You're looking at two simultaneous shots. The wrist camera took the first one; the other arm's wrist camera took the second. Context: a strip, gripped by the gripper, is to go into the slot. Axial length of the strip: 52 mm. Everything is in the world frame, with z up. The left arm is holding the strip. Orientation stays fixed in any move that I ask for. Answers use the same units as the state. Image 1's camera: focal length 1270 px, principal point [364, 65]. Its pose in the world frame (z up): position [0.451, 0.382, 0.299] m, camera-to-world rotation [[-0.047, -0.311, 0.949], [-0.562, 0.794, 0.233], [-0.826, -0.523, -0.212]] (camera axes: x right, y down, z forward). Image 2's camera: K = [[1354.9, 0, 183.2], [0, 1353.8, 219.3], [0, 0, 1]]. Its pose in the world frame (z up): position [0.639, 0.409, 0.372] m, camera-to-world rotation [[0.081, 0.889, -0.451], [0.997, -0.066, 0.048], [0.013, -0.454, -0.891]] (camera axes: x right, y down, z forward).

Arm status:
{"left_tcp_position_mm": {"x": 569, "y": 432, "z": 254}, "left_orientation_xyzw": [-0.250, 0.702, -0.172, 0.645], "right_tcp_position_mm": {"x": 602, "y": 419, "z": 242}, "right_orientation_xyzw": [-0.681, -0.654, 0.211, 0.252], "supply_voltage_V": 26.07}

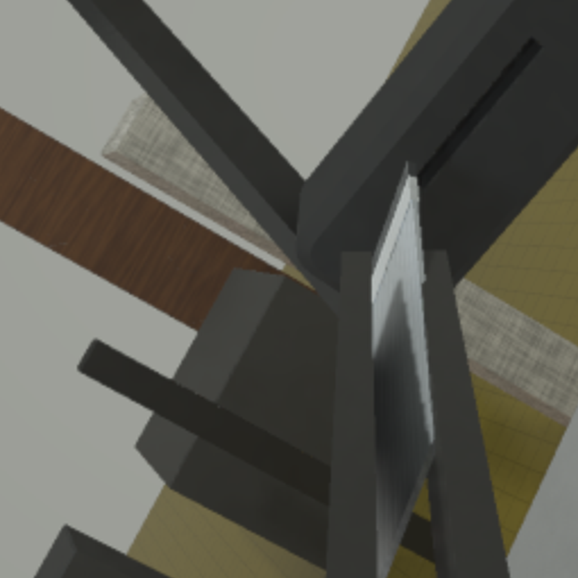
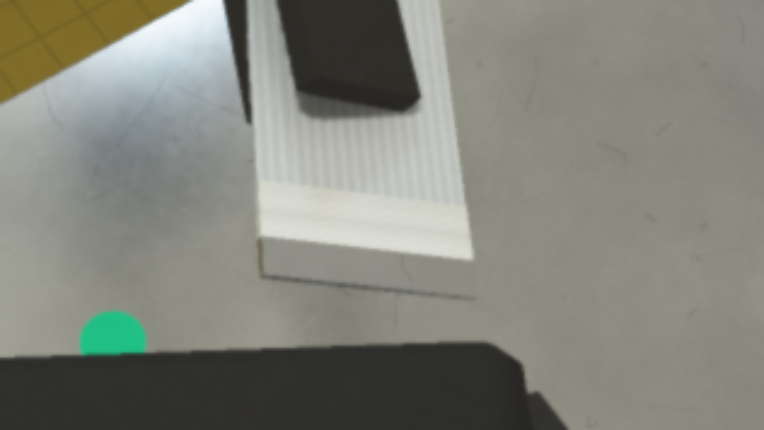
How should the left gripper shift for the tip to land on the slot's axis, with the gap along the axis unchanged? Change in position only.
{"x": -1, "y": -17, "z": -2}
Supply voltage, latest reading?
26.07 V
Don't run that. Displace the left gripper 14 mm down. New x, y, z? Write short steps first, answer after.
Now at {"x": 569, "y": 432, "z": 254}
Move by {"x": 0, "y": 0, "z": -14}
x: 569 + 0 = 569
y: 432 + 0 = 432
z: 254 - 14 = 240
Answer: {"x": 569, "y": 432, "z": 240}
